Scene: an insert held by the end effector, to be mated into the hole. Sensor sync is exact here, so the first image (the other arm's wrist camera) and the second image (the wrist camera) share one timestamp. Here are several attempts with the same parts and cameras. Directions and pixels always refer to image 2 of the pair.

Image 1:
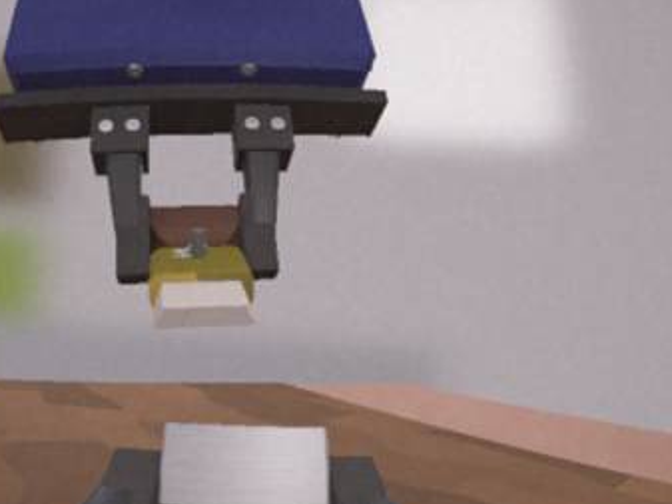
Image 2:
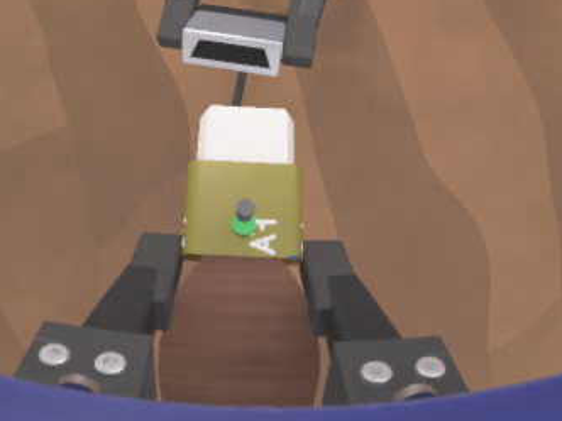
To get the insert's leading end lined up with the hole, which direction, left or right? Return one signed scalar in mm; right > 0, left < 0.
-9.1

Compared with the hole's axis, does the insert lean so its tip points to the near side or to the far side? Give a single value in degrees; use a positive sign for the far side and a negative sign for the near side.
-28
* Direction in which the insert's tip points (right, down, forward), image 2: [0.03, -0.87, 0.49]

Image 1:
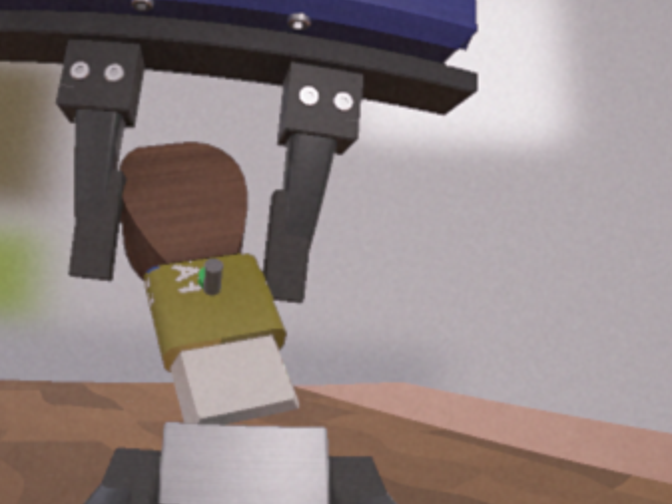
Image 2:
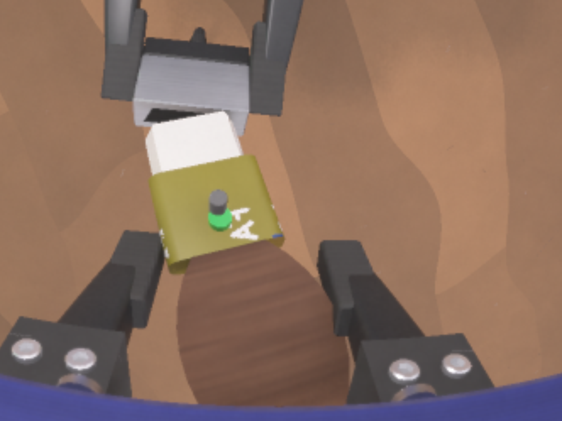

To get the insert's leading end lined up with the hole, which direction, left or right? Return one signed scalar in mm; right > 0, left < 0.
0.2

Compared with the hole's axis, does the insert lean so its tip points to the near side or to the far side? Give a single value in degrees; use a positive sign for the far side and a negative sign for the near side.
-1
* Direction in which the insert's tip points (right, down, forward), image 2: [-0.29, -0.76, 0.58]

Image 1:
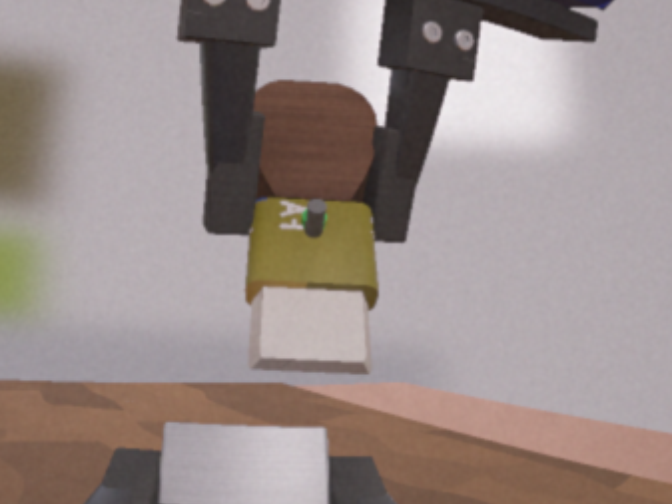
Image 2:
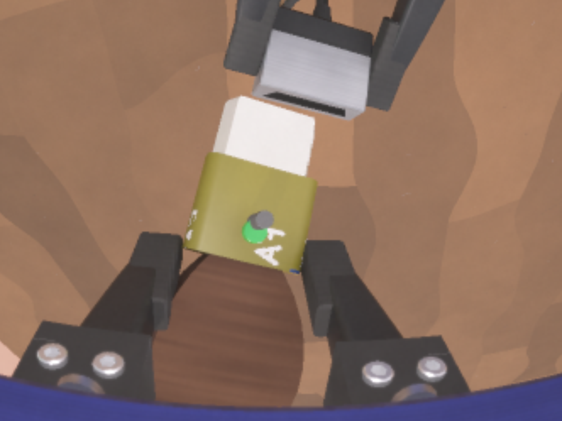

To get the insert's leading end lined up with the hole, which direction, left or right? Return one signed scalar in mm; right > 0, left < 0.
7.7

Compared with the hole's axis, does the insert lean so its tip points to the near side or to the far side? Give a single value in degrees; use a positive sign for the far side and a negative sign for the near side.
4
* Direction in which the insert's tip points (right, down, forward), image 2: [0.22, -0.90, 0.38]

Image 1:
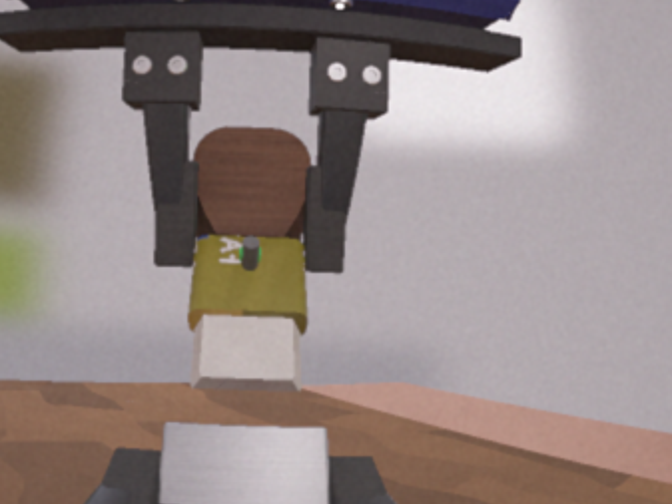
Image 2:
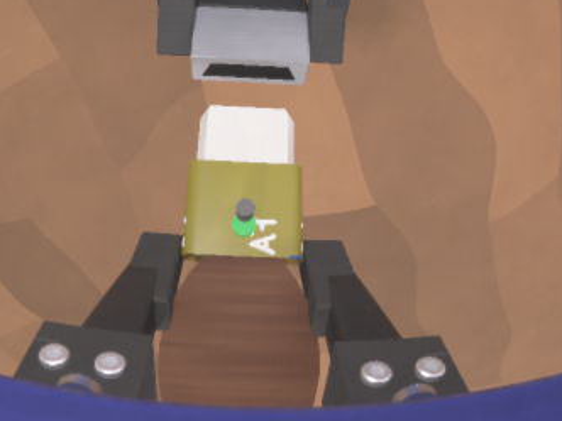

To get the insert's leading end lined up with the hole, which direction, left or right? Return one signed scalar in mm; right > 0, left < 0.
0.0

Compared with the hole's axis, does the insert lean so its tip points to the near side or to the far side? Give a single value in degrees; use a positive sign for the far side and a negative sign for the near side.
0
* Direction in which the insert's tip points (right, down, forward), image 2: [0.03, -0.87, 0.49]

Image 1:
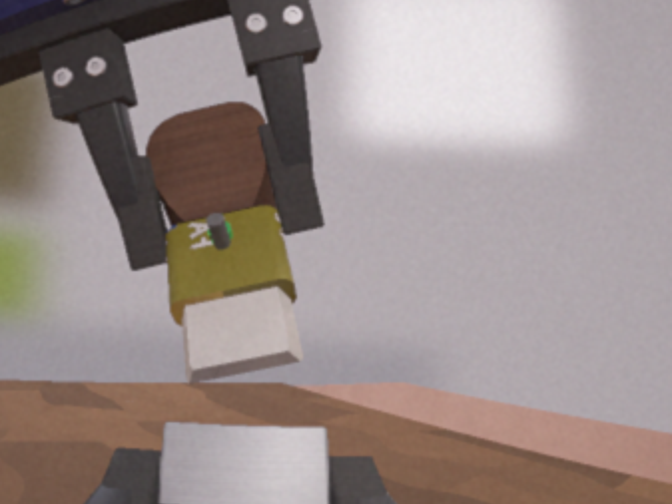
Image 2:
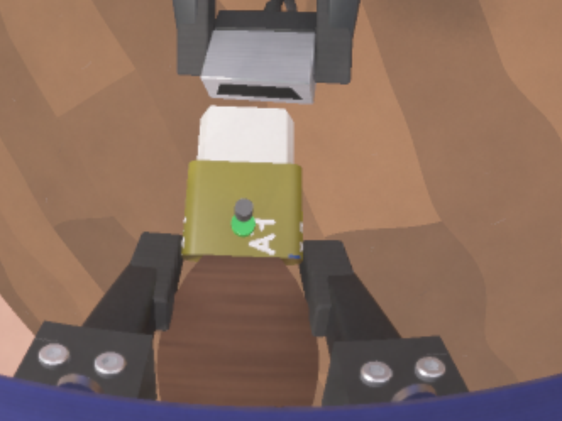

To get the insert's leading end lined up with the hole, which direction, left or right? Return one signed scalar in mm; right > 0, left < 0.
1.3

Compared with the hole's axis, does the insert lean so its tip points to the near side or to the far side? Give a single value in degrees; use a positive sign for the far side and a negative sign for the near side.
2
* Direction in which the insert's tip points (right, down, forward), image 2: [0.03, -0.87, 0.49]

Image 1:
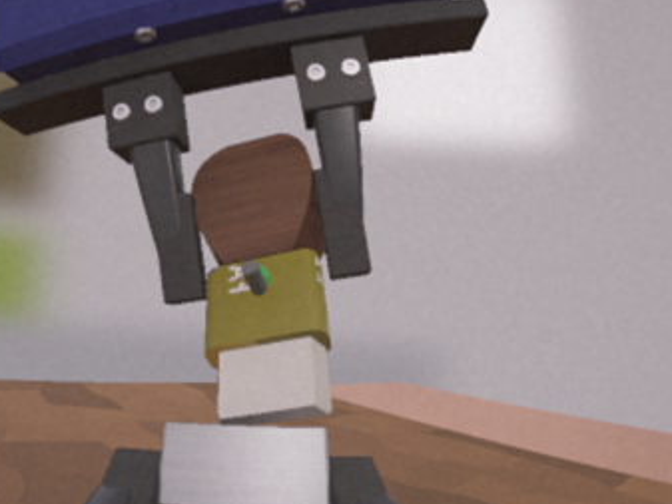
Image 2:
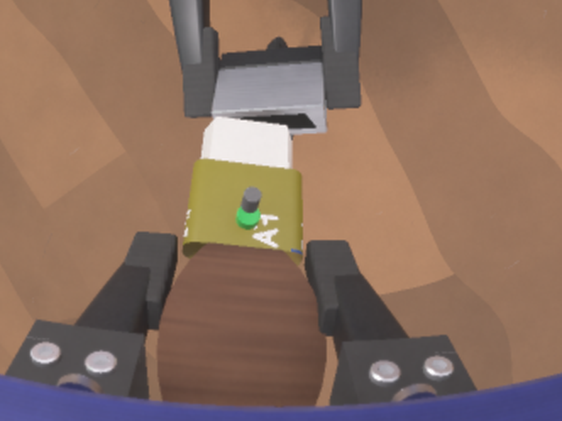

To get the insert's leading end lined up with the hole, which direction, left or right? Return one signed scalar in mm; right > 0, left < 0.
5.0

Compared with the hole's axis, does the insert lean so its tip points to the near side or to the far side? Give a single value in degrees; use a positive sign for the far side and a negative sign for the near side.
0
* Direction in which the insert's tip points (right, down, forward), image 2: [0.05, -0.73, 0.68]
